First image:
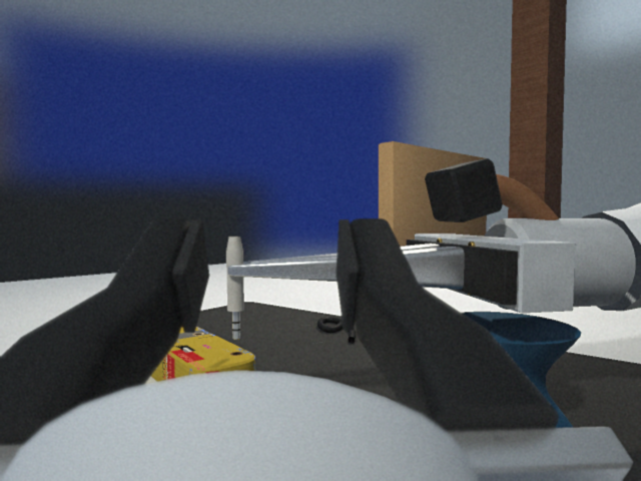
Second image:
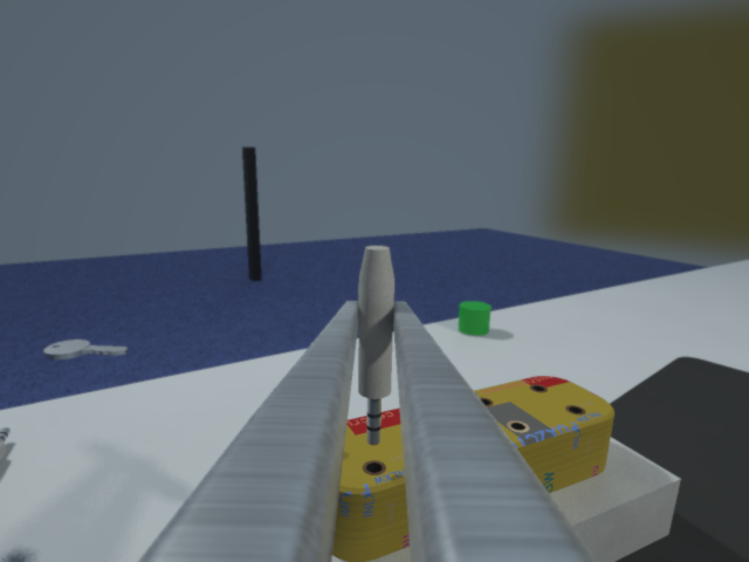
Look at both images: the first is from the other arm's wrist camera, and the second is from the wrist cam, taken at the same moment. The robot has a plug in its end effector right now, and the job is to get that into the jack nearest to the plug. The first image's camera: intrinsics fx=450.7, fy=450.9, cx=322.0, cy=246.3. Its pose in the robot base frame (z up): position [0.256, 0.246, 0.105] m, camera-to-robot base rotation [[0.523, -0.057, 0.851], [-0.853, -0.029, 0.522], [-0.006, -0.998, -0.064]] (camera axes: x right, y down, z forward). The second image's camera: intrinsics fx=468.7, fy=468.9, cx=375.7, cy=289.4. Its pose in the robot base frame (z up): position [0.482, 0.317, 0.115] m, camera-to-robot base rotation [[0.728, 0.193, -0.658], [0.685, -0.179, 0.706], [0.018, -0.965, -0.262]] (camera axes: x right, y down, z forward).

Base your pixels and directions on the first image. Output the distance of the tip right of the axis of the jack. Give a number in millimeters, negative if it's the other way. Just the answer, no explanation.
0.0
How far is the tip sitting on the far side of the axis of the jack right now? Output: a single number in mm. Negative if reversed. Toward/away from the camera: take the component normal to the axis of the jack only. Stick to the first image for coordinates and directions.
-0.3
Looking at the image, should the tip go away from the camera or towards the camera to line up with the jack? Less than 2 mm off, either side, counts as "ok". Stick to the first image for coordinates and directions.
ok
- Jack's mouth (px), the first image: (236, 353)
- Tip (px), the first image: (236, 339)
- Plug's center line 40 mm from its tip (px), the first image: (234, 254)
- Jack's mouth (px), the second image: (374, 467)
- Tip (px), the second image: (373, 442)
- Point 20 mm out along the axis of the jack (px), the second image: (375, 395)
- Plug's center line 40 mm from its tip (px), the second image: (376, 284)
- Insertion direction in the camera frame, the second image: [-0.02, 0.96, 0.26]
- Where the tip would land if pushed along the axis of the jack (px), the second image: (373, 467)
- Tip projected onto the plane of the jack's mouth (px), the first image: (236, 353)
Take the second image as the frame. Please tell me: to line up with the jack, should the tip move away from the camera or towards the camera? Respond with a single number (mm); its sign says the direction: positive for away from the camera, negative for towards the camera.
0.0
